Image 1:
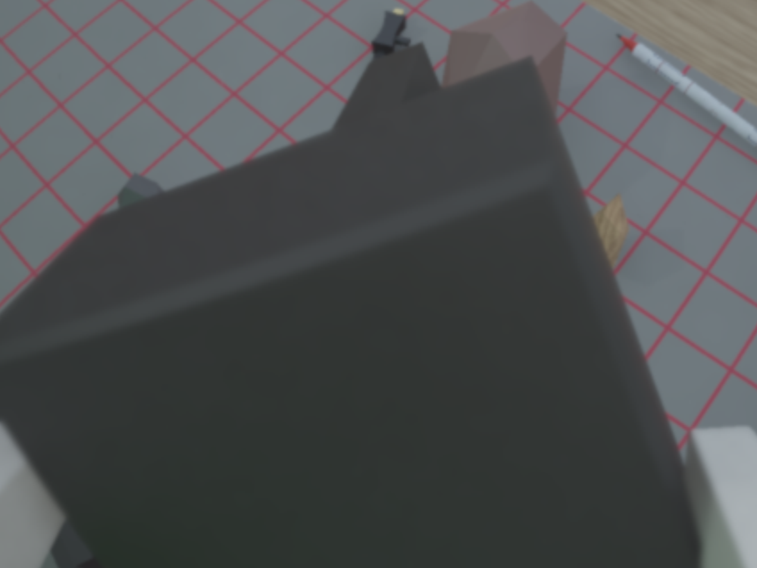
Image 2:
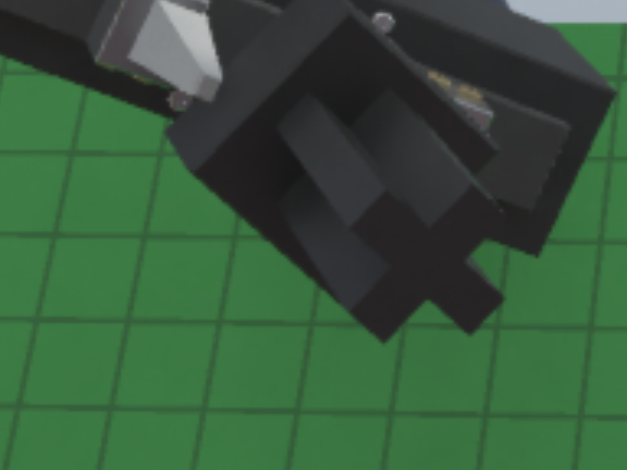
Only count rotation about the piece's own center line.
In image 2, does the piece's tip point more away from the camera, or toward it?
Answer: Toward
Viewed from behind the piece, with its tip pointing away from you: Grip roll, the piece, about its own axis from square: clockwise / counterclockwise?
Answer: Counterclockwise
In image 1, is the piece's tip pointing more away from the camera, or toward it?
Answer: Away
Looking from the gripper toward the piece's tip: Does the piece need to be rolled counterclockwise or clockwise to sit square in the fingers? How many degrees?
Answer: Clockwise, 21 degrees
